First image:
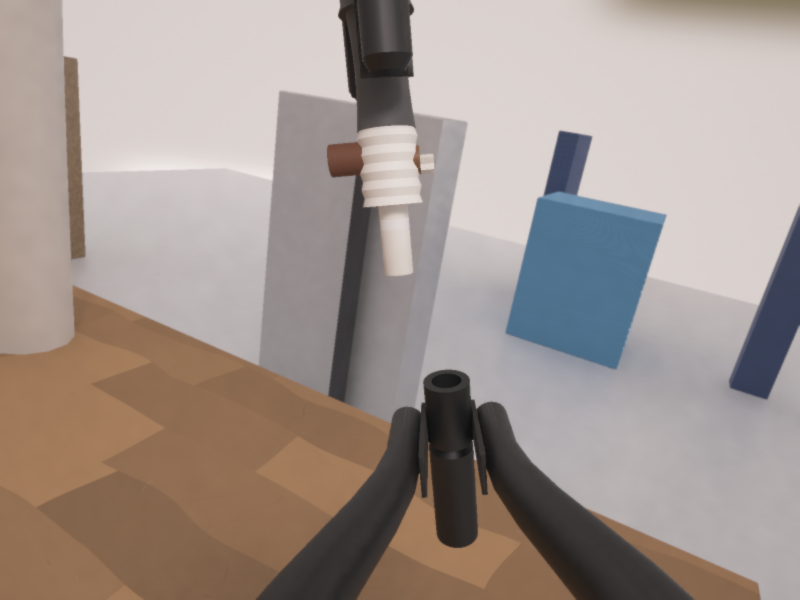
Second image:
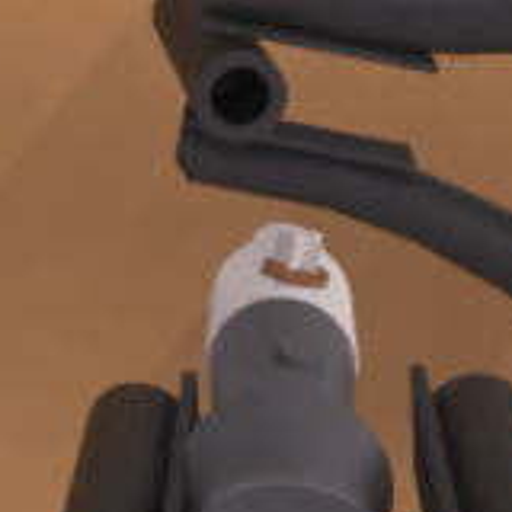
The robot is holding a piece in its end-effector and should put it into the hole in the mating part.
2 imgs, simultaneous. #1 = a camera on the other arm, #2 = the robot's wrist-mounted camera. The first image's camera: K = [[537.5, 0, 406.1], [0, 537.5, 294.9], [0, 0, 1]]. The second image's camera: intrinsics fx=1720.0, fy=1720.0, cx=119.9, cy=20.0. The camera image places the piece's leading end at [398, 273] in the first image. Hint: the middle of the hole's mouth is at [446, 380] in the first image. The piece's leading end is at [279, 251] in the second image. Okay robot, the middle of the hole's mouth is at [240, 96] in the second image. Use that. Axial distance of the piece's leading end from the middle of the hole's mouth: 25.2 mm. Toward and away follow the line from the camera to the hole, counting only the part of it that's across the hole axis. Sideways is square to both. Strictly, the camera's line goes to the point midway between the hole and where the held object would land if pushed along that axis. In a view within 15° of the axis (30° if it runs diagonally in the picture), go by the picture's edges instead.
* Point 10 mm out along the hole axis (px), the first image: [443, 338]
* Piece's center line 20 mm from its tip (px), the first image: [389, 170]
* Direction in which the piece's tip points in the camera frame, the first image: [0.08, 0.98, 0.17]
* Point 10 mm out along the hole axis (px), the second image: [255, 122]
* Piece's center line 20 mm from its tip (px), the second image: [281, 331]
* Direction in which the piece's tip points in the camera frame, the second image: [0.09, -0.18, 0.98]
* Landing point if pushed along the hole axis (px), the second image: [237, 169]
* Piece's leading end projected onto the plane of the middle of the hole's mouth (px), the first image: [409, 385]

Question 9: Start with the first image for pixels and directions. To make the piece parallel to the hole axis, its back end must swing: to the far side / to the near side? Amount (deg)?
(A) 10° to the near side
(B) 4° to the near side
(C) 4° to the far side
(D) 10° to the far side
A

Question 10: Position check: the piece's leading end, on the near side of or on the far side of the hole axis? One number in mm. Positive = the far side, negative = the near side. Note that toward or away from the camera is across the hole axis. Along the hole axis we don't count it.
-1.0

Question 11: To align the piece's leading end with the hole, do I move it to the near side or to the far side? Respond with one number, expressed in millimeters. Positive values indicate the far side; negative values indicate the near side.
+1.0
